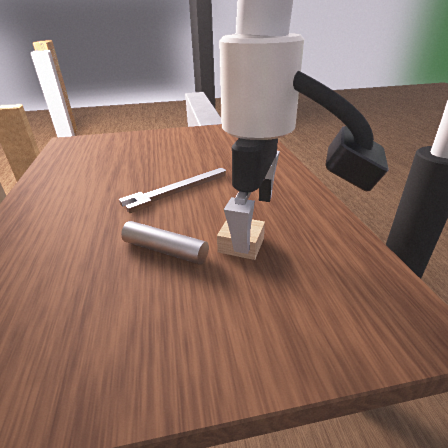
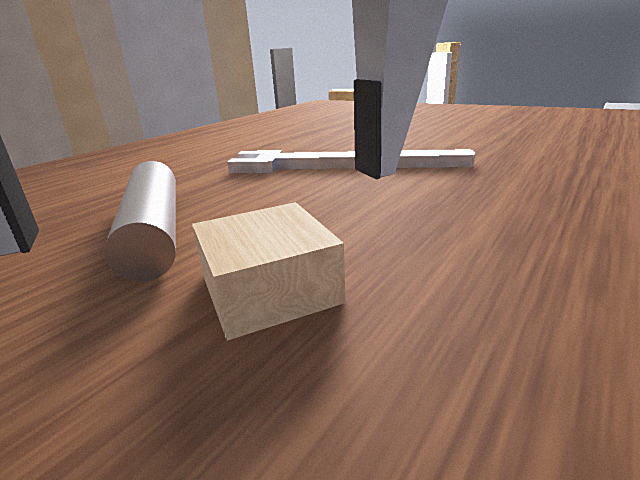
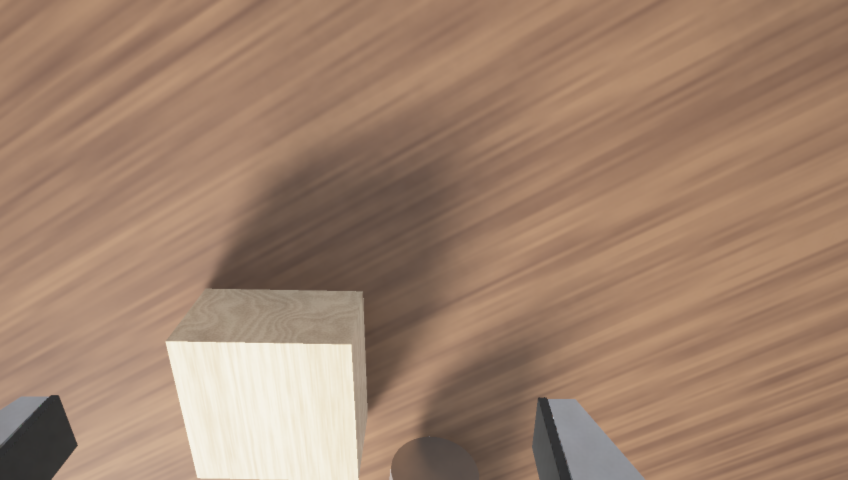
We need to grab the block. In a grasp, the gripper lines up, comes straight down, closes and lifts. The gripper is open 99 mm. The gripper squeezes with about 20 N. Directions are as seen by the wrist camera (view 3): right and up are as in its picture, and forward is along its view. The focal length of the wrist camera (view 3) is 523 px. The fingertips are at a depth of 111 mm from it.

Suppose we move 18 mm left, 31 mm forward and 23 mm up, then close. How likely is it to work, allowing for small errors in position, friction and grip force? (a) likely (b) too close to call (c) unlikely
b
